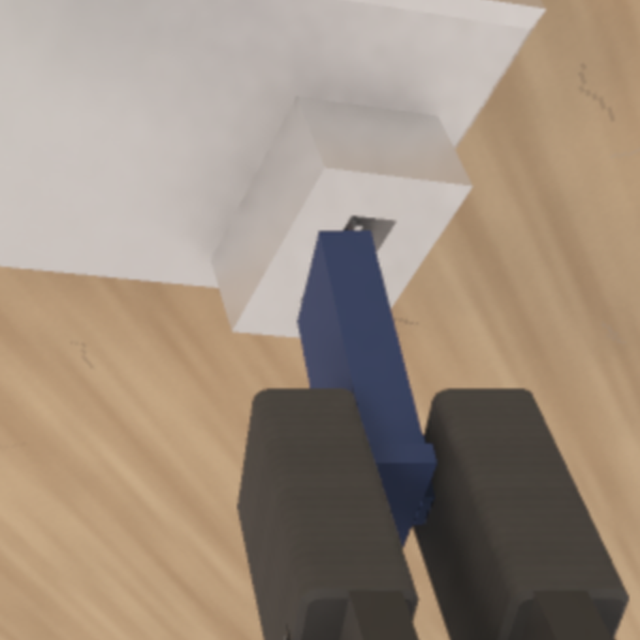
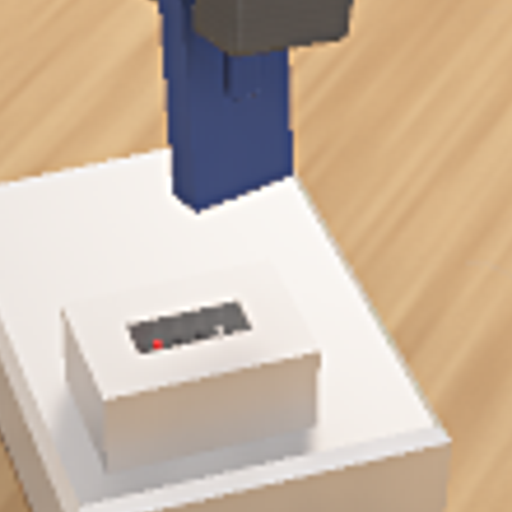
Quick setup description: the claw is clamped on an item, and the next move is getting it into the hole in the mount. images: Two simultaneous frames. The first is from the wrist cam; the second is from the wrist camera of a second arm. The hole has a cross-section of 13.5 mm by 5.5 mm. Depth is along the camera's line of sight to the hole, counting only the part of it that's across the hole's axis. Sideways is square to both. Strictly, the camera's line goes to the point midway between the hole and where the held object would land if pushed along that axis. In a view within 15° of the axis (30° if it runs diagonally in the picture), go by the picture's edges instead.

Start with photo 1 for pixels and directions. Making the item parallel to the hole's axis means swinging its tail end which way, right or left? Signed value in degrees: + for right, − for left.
6

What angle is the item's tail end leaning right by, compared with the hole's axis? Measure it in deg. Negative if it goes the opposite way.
-6
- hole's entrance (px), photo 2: (189, 327)
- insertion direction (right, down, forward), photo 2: [0.05, 0.66, 0.75]
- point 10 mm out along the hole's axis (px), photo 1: (373, 330)

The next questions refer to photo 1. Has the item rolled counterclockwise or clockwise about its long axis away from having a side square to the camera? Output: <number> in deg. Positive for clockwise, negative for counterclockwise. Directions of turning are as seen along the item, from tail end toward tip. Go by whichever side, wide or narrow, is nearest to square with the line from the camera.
19
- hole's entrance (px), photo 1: (347, 262)
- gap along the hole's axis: 11 mm
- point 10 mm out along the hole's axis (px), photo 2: (188, 257)
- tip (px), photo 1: (332, 275)
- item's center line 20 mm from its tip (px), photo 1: (367, 434)

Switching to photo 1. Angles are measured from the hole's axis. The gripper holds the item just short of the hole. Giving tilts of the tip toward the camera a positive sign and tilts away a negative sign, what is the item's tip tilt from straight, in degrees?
-3°

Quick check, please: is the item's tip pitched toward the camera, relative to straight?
No
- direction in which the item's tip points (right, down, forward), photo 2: [0.10, 0.74, 0.67]
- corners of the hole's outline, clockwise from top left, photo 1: (351, 215), (397, 220), (343, 305), (299, 301)

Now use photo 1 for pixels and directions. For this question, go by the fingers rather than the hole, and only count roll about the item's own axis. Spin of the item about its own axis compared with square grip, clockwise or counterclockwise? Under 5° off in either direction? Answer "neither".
neither

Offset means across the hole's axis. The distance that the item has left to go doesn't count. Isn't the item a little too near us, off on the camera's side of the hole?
Yes
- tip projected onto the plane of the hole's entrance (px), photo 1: (303, 199)
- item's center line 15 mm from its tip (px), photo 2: (226, 67)
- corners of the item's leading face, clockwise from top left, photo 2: (172, 197), (269, 159), (293, 177), (196, 216)
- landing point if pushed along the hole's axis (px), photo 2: (232, 264)
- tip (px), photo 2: (233, 187)

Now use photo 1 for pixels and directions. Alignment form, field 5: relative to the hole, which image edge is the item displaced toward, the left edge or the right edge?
Left edge

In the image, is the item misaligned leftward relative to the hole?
Yes

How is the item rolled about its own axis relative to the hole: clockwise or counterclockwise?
counterclockwise

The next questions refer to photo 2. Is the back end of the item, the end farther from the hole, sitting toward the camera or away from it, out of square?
Away from it

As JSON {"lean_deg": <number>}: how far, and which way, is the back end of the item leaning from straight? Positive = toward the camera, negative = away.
{"lean_deg": -6}
